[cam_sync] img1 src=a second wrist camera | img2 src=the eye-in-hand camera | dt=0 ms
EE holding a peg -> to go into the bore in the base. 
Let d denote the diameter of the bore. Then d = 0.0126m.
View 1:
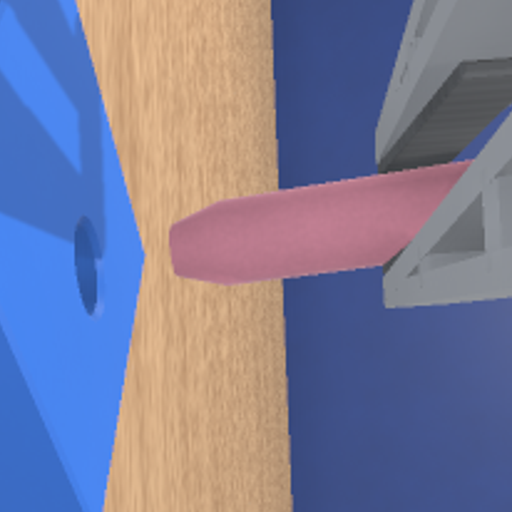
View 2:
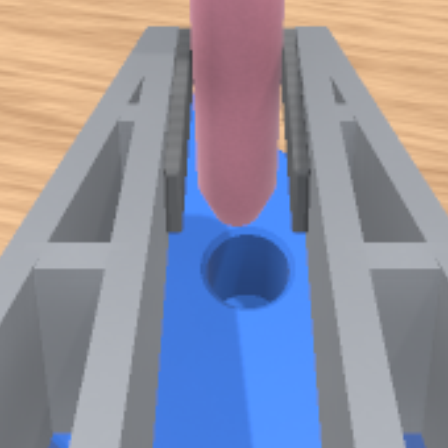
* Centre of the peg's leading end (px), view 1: (174, 250)
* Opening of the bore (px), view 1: (90, 269)
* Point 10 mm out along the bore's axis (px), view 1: (160, 258)
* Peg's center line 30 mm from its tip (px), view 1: (405, 216)
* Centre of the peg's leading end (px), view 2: (237, 206)
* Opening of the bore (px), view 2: (248, 267)
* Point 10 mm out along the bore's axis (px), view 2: (248, 229)
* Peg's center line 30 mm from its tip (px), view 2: (237, 66)
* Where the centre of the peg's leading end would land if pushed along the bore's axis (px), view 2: (237, 249)
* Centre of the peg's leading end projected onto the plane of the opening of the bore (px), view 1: (96, 262)
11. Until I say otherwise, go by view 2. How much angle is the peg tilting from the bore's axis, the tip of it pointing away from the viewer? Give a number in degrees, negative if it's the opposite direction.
0.0
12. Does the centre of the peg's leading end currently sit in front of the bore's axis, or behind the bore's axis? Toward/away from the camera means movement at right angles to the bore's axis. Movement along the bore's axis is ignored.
Behind
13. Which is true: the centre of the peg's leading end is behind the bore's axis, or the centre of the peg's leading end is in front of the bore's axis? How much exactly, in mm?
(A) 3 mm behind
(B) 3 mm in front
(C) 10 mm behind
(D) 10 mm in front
A
